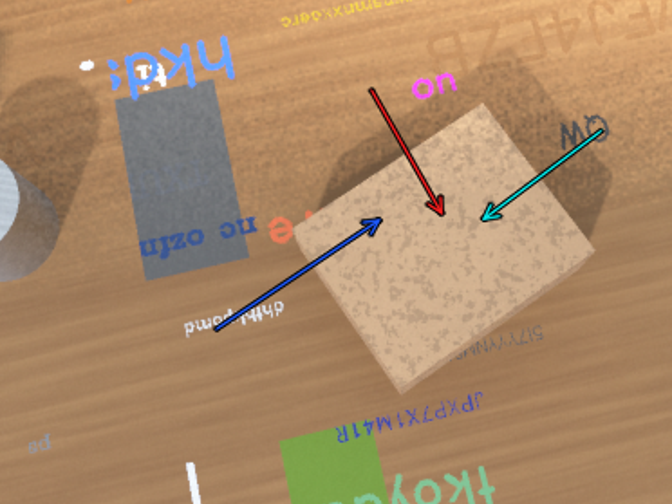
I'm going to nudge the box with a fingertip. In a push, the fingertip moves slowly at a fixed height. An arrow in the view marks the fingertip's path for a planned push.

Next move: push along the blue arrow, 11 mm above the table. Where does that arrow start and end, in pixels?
From (216, 328) to (378, 220)

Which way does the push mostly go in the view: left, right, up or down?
right

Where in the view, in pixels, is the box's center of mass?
(441, 250)

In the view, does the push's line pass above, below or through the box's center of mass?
Above it

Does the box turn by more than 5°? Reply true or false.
true
